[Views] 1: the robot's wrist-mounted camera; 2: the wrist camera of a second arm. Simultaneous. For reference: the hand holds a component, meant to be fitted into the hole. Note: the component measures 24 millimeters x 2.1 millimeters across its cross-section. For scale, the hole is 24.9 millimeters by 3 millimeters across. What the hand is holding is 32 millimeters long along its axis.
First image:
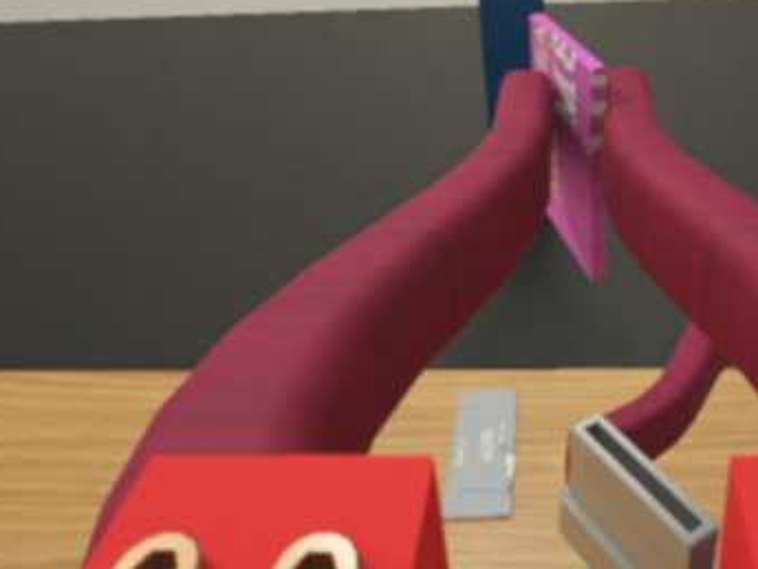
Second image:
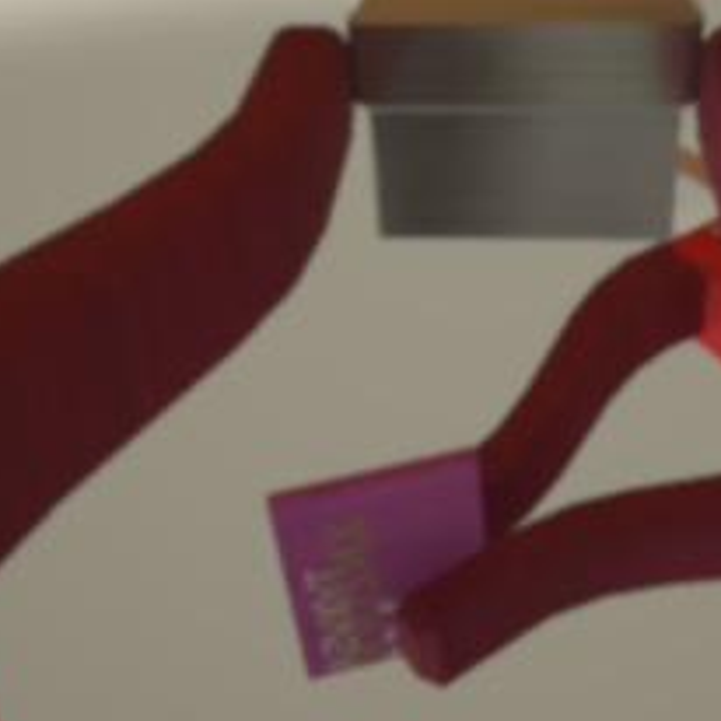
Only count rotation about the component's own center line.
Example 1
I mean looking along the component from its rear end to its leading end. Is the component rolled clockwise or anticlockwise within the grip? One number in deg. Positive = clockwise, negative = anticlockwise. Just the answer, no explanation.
-20
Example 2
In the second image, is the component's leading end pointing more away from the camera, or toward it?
toward
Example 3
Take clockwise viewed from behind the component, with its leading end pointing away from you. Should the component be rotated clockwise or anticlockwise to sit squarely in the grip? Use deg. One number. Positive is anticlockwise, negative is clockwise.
-20
